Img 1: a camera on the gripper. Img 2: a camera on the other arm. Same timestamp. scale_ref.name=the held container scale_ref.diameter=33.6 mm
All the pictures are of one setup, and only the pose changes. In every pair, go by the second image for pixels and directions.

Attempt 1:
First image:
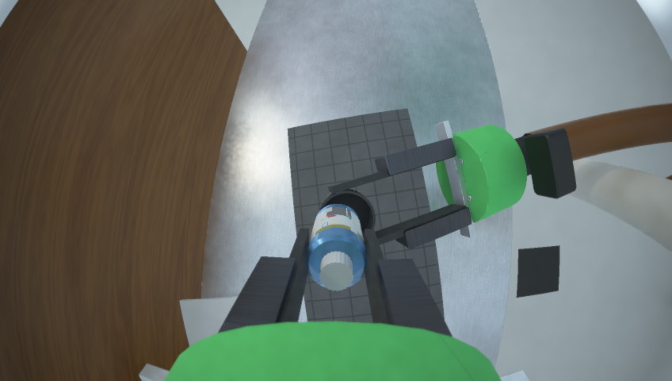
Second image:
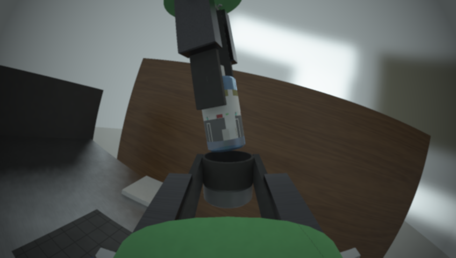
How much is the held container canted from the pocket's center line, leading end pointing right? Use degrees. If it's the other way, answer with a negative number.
9
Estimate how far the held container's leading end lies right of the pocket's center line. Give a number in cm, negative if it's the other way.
-0.07
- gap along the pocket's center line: 0.48 cm

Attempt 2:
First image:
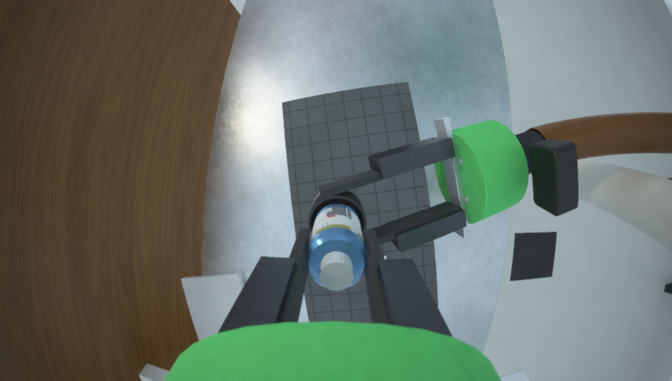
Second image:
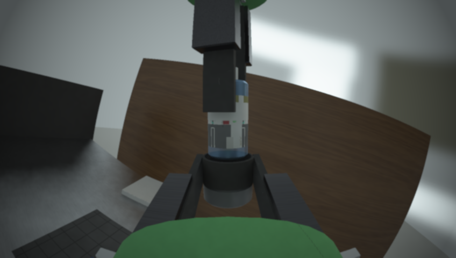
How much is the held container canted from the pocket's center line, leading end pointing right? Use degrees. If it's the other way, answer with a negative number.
0
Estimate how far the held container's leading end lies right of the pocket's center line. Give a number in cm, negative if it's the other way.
0.00
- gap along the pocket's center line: 0.06 cm

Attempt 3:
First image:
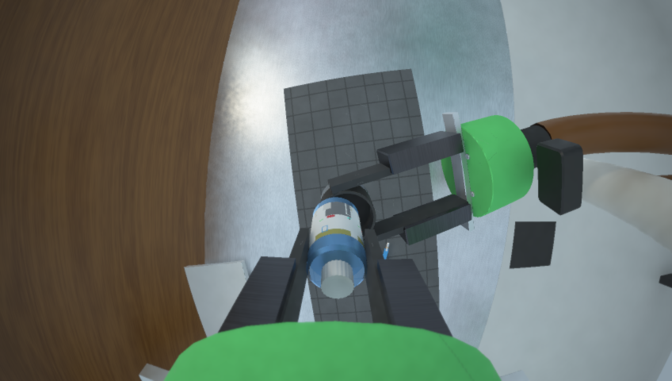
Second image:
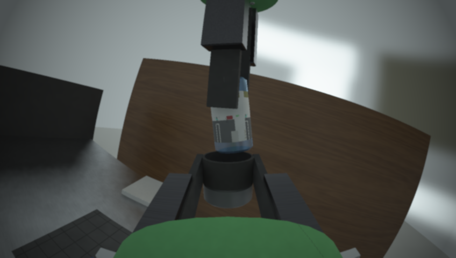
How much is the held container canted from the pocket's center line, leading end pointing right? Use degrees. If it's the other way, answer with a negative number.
6
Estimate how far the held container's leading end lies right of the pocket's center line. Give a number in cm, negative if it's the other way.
0.55
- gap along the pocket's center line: 0.40 cm

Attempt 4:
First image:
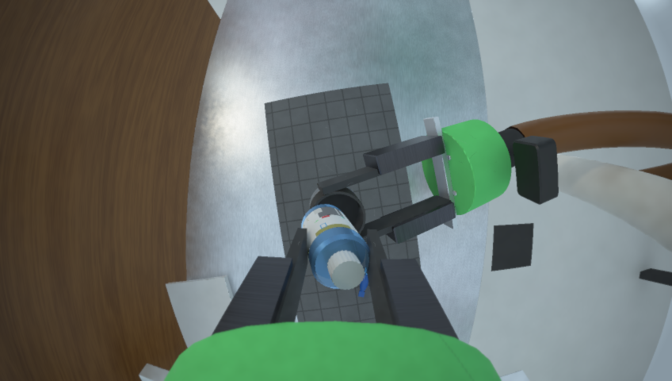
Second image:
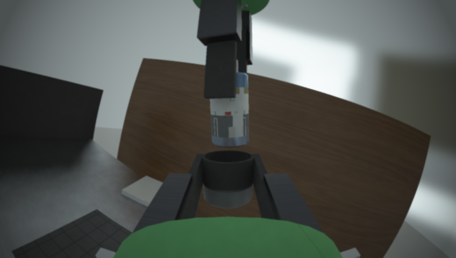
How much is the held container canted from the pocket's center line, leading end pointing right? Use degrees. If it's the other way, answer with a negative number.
2
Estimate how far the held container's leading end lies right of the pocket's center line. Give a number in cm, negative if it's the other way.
0.22
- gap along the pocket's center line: 0.91 cm

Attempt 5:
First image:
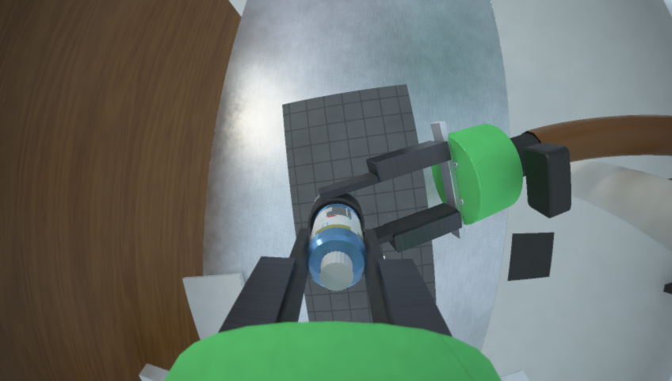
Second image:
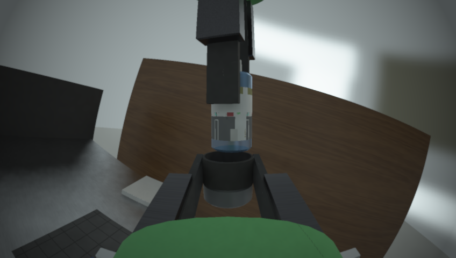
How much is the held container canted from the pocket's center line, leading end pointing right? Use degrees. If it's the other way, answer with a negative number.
0
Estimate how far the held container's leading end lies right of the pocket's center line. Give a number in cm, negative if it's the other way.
0.30
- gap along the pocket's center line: 0.67 cm

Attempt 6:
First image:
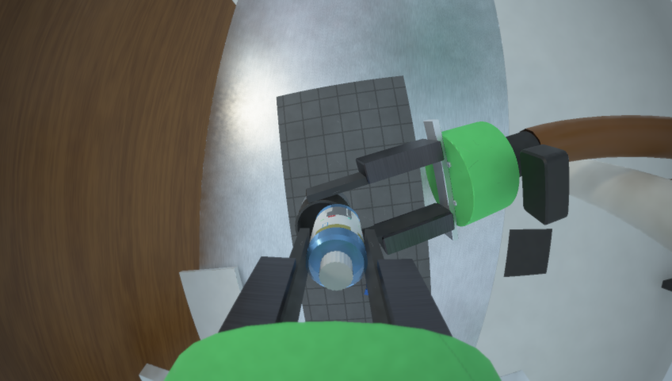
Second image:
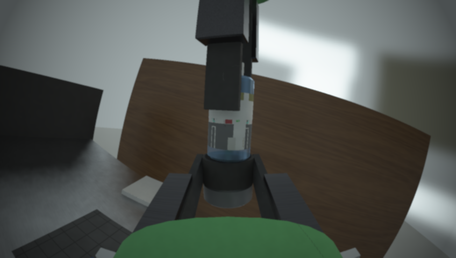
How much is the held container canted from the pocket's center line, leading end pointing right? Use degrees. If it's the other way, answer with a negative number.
-3
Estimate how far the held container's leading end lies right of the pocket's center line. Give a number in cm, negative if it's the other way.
0.03
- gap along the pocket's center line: 0.21 cm
